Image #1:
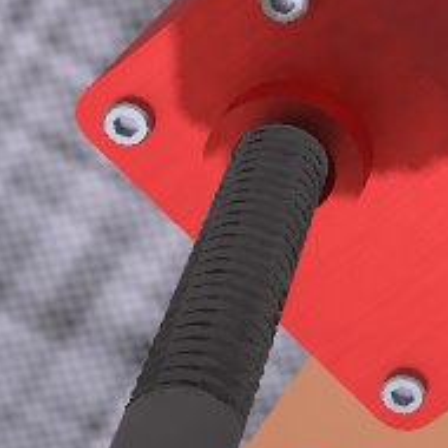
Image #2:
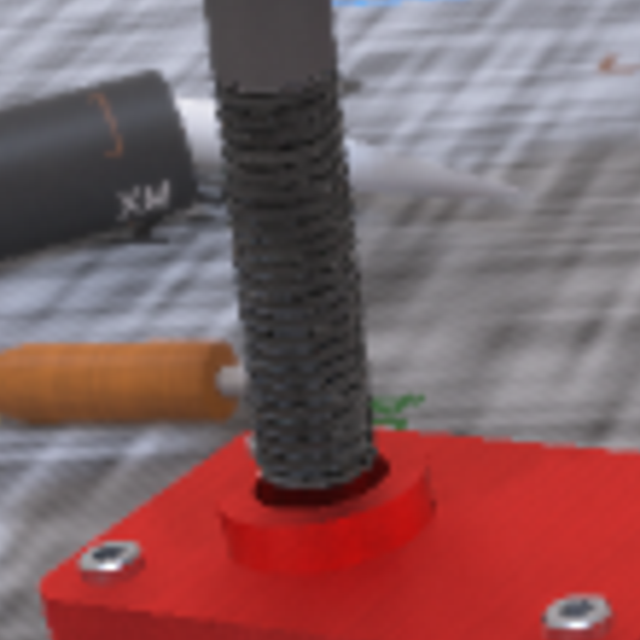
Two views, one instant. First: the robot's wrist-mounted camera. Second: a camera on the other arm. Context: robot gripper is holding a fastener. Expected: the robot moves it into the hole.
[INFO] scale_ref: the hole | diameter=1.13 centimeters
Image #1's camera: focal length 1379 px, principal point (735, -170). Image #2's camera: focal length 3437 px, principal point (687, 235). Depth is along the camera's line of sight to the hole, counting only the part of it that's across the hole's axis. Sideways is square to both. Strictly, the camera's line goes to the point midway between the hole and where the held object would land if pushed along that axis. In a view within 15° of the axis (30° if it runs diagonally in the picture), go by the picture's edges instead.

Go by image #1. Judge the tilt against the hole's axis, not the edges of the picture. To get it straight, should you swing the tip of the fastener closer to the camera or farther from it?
farther
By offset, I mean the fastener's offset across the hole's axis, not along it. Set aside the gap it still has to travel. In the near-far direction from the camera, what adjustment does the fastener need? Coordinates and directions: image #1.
Move it farther from the camera.
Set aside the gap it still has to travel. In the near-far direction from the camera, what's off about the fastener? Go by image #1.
It's too near the camera.
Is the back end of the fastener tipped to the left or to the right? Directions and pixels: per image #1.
right
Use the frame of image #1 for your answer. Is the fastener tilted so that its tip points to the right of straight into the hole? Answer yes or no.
no
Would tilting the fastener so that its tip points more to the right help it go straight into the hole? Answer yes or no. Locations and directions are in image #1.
yes
